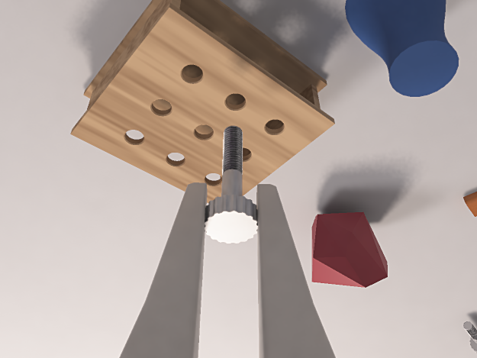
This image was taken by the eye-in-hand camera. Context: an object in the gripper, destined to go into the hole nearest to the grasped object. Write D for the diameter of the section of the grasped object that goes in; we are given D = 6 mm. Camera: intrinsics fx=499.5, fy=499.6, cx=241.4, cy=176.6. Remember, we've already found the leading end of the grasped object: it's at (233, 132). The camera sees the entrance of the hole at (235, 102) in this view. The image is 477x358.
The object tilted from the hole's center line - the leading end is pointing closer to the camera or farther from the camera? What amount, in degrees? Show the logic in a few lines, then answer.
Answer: If it were straight, the object would be seen about 42° from end-on
It's seen about 43° from end-on
Its rear end leans 43 - 42 = 1° farther from the camera, so its leading end points closer to the camera
So: 1 degree closer
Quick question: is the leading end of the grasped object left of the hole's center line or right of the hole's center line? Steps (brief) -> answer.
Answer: Leading end at (233, 132), hole at (235, 102)
Gap along the axis ≈ 14.6 mm
Pushed straight in, it lands at (233, 102)
Its miss has a component of 2.4 px left
Scale that way ≈ 3.01 px/mm
Offset = 2.4 / 3.01 = 0.8 mm
So: left
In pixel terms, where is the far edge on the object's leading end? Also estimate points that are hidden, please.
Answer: (233, 138)
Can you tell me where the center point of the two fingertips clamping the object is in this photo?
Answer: (231, 189)
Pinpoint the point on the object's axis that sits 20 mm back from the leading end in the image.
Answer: (232, 179)
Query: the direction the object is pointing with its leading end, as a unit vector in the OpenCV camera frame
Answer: [0.00, -0.74, 0.67]
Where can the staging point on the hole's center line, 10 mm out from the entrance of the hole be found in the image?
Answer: (235, 122)
